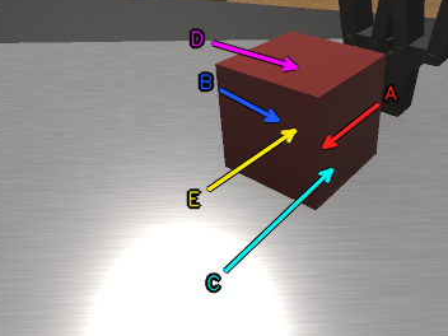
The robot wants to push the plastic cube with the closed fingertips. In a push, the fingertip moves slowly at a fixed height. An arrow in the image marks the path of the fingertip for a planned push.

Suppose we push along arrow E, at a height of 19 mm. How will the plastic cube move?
It slides along with almost no turn.
